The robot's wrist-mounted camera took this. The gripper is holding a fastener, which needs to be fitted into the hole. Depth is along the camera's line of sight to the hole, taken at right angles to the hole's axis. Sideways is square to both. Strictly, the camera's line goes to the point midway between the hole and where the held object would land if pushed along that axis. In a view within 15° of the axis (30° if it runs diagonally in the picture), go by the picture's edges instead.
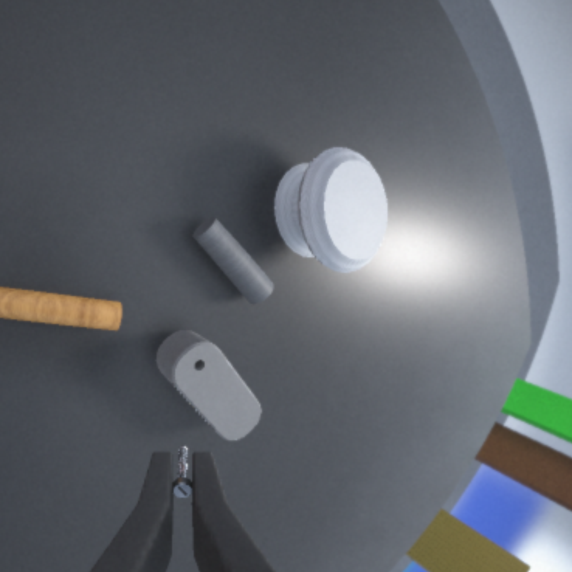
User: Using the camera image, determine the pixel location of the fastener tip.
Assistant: [182, 449]
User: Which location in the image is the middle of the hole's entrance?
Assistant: [199, 365]
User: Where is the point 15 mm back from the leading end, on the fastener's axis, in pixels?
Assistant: [182, 475]
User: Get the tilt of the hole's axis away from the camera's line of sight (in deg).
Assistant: 32
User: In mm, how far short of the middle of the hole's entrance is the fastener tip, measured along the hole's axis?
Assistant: 21.1 mm
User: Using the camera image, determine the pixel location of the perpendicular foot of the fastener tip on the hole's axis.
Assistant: [226, 386]
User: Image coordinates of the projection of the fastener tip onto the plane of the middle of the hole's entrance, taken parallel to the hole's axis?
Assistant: [161, 421]
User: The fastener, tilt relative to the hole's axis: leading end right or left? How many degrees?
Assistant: 16 degrees right
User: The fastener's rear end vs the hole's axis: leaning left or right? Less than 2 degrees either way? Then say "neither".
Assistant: left
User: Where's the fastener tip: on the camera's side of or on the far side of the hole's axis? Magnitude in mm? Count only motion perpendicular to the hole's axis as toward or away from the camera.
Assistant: 6.4 mm to the far side
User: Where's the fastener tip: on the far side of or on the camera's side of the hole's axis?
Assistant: far side
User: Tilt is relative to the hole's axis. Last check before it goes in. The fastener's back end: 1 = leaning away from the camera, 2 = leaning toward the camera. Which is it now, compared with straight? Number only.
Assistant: 2
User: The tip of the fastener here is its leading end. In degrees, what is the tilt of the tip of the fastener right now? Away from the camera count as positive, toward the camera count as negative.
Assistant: +16°
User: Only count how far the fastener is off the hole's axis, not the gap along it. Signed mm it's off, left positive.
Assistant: 25.1 mm
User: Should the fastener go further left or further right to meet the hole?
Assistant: right
